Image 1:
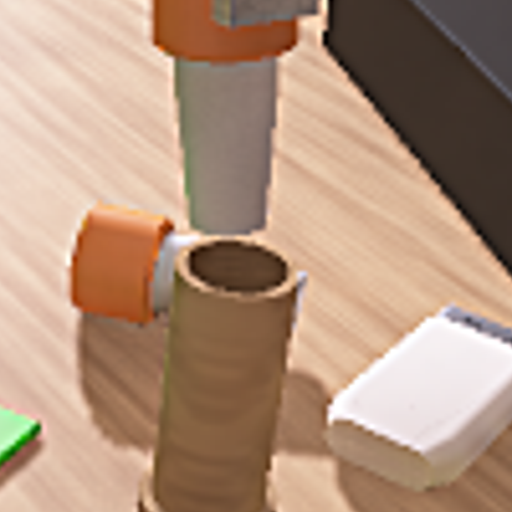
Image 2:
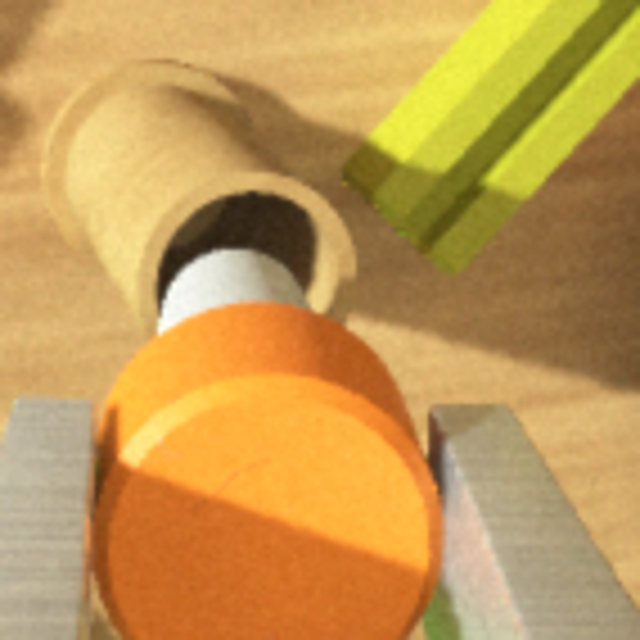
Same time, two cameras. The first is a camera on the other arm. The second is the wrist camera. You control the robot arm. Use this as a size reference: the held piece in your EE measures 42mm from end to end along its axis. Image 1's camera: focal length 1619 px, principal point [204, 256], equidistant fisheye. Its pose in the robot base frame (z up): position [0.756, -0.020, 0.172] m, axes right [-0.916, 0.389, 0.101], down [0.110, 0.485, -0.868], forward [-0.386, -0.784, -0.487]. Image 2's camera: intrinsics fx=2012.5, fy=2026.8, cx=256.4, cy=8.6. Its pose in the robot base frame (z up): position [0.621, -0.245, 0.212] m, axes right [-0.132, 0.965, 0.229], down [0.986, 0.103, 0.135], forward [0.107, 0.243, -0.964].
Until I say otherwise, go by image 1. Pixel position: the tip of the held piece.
[227, 222]
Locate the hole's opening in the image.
[237, 266]
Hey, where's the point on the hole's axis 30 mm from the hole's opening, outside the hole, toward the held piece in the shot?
[262, 78]
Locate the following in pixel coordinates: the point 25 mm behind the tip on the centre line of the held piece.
[226, 56]
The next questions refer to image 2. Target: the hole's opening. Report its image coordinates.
[248, 283]
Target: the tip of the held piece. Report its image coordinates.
[234, 319]
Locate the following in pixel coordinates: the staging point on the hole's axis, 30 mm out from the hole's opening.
[348, 402]
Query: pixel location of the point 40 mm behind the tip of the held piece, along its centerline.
[267, 538]
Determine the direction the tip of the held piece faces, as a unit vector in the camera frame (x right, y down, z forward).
[-0.06, -0.17, 0.98]
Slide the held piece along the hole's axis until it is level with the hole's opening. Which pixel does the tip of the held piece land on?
[218, 298]
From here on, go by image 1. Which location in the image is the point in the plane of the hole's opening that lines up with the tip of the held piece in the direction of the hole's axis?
[223, 259]
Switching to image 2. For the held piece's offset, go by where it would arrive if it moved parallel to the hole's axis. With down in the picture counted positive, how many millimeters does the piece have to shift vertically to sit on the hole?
-1.0 mm
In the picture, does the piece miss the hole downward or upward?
It misses downward in the picture.
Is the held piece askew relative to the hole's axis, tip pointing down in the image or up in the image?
Up
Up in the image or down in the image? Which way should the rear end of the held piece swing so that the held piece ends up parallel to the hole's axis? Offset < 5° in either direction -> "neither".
neither
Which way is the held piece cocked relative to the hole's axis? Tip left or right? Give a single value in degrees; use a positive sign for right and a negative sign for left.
10
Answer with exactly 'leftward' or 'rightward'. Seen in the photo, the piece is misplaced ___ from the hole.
leftward
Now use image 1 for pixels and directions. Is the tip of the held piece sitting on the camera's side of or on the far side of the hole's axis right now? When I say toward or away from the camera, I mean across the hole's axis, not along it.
Far side
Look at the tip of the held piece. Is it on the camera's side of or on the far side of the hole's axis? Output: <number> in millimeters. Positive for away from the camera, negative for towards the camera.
1.4
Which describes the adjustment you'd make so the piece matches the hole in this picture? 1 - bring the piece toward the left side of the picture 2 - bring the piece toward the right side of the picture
2
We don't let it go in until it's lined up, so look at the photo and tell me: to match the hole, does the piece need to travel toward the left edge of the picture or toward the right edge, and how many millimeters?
Toward the right edge, 2.3 mm
